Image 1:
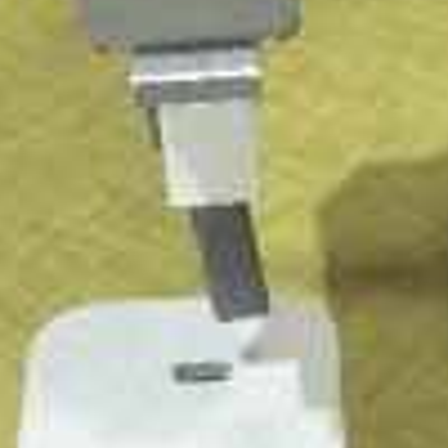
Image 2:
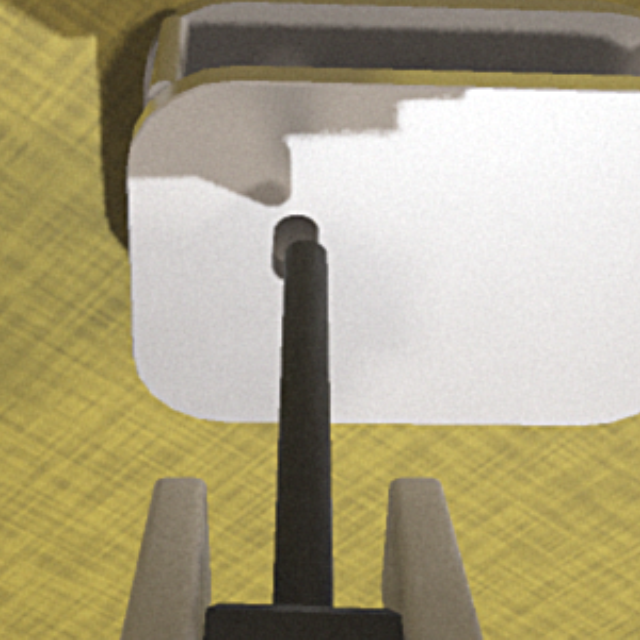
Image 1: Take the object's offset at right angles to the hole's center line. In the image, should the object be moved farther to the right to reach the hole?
No
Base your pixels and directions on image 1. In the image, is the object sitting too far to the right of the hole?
Yes
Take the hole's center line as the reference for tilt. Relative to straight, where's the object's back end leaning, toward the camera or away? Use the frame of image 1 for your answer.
It's leaning away from the camera.
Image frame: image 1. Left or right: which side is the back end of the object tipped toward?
Left
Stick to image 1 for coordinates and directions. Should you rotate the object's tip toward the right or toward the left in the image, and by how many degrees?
Toward the left, 5°
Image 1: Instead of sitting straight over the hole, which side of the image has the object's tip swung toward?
Right
